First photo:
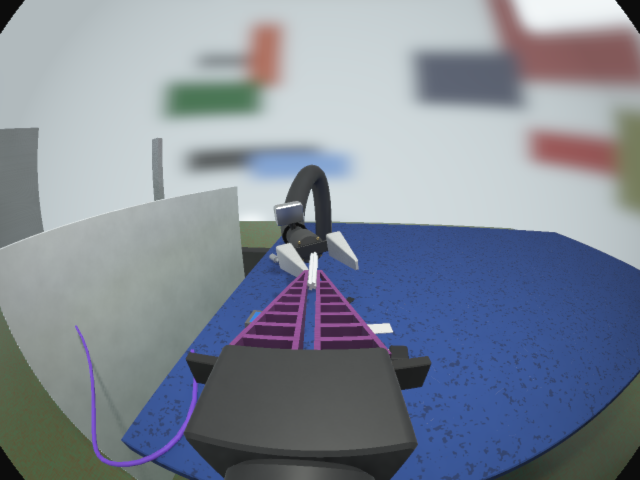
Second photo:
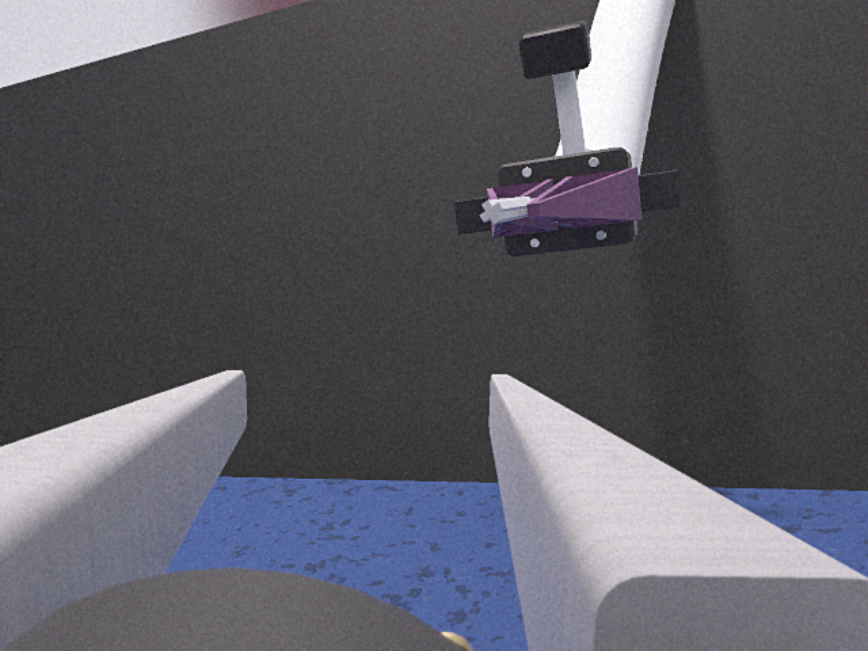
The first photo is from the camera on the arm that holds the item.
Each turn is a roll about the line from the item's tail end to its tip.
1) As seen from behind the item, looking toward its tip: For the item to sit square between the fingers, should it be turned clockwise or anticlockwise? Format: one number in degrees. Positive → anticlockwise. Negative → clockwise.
+27

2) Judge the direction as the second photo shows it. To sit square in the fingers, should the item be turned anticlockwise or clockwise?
clockwise

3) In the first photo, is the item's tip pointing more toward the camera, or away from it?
away
